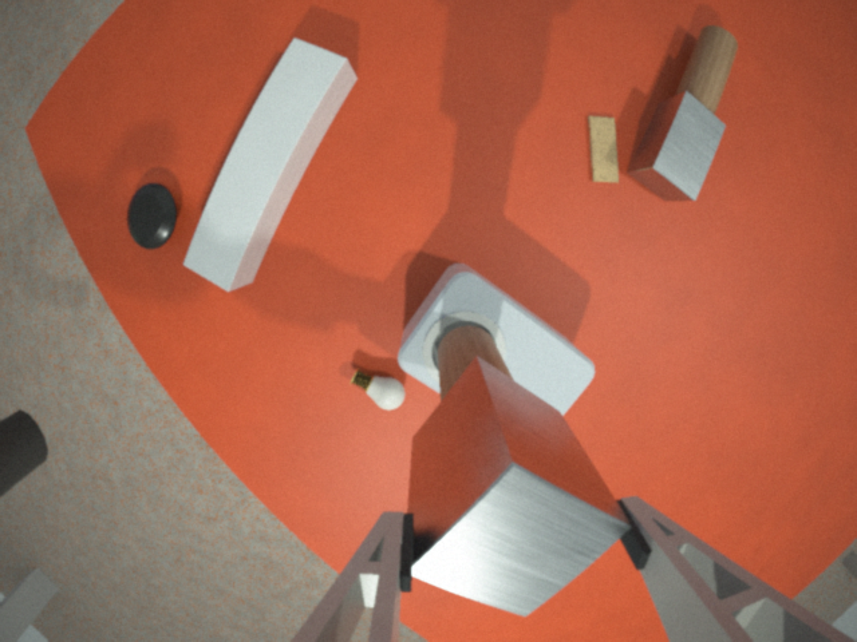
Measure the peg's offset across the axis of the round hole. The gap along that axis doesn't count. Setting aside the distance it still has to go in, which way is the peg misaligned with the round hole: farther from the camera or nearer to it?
Nearer
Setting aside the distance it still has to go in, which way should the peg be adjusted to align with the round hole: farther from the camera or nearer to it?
Farther
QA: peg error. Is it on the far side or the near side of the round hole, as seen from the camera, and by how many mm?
Near side, 2 mm
